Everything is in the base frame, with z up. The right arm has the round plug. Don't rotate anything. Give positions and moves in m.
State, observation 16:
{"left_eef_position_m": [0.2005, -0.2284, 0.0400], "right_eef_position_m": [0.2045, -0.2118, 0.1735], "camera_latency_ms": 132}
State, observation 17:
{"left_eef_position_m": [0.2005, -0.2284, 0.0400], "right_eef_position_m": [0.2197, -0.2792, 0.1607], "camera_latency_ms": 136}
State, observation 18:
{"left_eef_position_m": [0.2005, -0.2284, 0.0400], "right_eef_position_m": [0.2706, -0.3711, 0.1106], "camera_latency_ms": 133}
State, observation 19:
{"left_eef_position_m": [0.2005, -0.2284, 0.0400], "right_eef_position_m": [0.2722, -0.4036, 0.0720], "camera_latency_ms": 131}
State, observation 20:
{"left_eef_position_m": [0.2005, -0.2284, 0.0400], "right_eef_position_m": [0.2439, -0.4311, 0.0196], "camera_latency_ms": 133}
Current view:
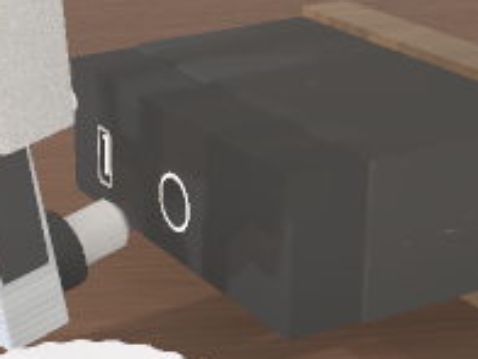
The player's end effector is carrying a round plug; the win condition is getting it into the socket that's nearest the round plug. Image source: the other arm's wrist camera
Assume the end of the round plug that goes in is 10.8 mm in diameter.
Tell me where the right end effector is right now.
[0.2439, -0.4311, 0.0196]

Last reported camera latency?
133 ms

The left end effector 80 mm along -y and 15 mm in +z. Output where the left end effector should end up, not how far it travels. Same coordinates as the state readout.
[0.2005, -0.3084, 0.0550]
